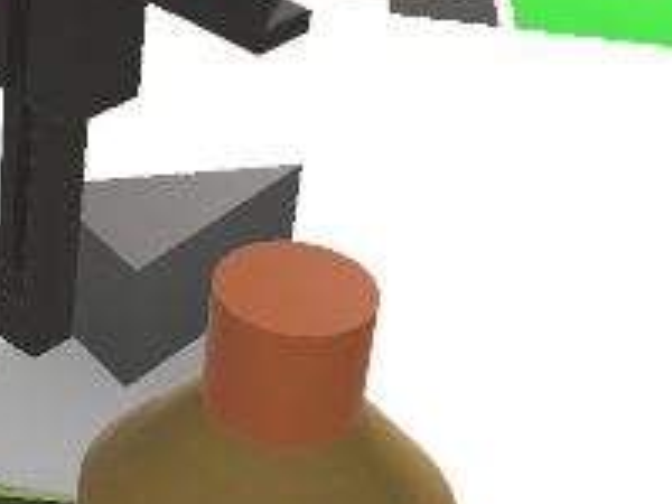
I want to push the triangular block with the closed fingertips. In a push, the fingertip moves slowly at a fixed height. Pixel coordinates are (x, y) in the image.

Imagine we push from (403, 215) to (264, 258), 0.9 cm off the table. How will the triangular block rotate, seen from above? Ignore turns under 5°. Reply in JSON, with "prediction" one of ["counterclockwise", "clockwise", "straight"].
{"prediction": "straight"}
